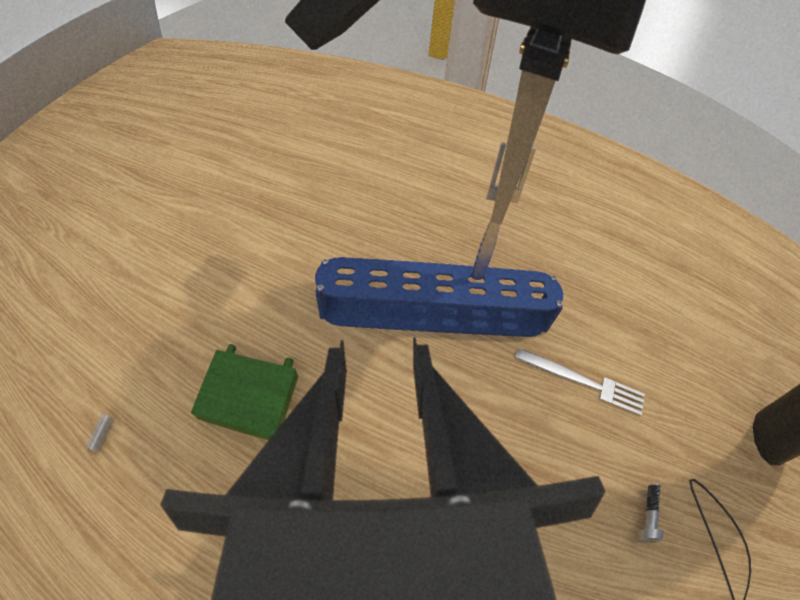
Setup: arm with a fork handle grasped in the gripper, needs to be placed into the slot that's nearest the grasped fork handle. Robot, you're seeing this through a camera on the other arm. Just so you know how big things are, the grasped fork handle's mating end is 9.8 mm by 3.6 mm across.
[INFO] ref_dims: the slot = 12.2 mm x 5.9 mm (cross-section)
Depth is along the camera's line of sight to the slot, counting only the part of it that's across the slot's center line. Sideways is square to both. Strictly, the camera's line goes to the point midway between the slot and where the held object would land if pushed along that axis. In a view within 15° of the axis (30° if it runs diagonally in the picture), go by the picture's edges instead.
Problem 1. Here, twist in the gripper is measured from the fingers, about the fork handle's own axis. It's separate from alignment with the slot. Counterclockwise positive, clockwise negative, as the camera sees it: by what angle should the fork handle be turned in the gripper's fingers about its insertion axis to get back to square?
-20°
